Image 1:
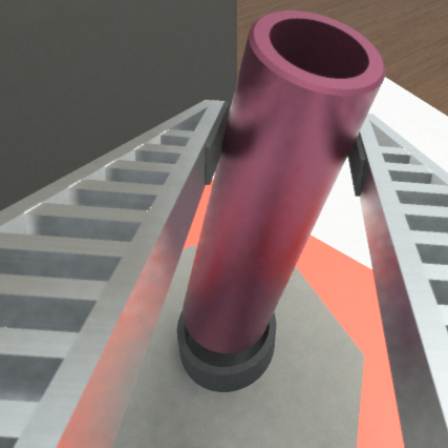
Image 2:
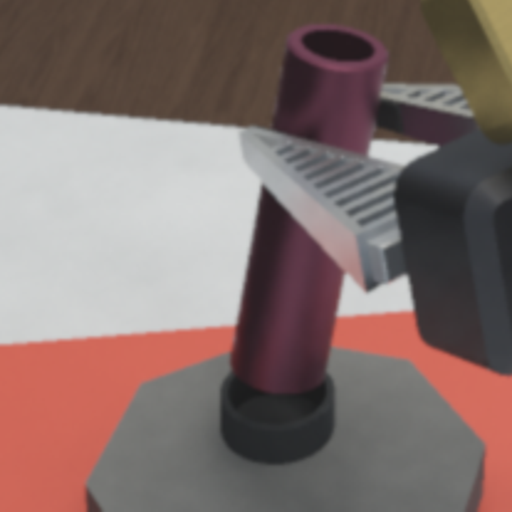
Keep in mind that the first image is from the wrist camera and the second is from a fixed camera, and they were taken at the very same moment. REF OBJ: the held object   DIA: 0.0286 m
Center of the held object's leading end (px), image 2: [277, 365]
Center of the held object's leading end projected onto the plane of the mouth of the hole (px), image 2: [278, 390]
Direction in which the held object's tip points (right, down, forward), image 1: [-0.27, 0.73, 0.63]
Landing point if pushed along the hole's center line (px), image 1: [227, 325]
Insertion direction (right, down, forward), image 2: [-0.06, 0.88, 0.47]
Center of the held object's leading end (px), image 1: [226, 310]
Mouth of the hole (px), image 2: [277, 390]
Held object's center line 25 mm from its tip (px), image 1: [241, 268]
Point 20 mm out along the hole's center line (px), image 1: [226, 292]
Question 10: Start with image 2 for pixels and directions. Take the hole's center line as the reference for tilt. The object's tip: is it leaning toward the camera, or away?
toward
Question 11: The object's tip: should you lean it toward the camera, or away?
away
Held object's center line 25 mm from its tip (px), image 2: [291, 292]
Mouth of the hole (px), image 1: [227, 324]
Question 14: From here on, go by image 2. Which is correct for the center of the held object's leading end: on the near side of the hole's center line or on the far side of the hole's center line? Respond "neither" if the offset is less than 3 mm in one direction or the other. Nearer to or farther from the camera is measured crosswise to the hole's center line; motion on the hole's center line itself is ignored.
neither
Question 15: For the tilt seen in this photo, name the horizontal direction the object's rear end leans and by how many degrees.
Right, 9°
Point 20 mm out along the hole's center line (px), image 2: [277, 336]
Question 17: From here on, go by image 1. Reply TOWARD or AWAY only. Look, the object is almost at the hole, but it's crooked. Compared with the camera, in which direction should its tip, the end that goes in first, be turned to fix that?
TOWARD
